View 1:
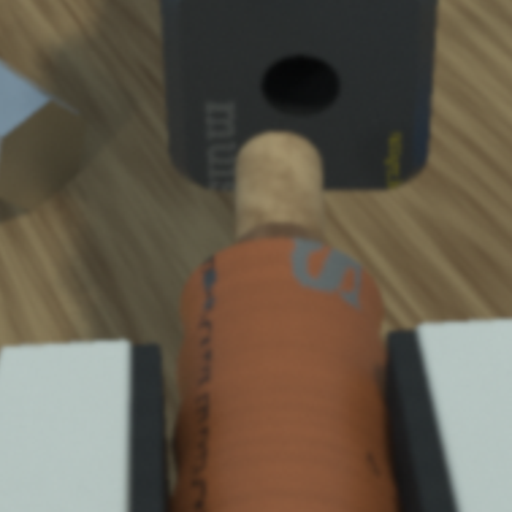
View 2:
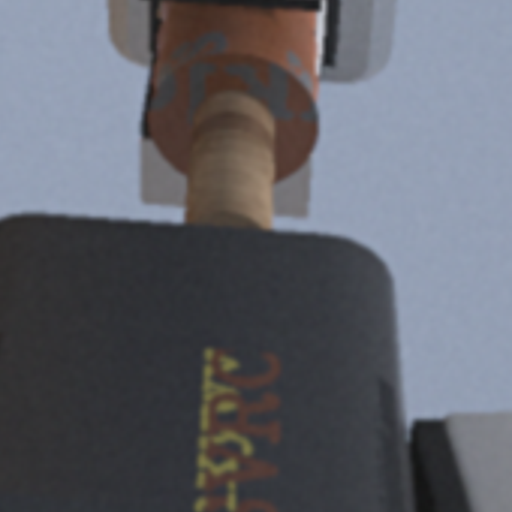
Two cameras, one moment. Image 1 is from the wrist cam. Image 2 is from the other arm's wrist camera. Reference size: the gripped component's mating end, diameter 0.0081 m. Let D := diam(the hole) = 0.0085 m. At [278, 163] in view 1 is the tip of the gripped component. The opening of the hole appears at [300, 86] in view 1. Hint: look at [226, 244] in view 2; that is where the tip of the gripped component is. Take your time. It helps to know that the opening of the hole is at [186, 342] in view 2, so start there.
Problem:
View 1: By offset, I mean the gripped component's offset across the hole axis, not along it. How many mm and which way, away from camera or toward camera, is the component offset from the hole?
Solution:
2.8 mm toward the camera.
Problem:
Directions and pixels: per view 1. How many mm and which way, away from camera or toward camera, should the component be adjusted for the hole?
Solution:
2.8 mm away from the camera.
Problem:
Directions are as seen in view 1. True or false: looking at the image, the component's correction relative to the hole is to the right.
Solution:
True
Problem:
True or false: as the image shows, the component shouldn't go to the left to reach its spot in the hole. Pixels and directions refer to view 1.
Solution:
True
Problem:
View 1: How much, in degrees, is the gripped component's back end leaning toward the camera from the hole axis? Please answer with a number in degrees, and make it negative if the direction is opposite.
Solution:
0
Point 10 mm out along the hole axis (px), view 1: [303, 153]
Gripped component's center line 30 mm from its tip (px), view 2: [237, 49]
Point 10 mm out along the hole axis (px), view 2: [193, 254]
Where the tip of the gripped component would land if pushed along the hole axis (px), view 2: [220, 367]
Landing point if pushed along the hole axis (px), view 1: [276, 65]
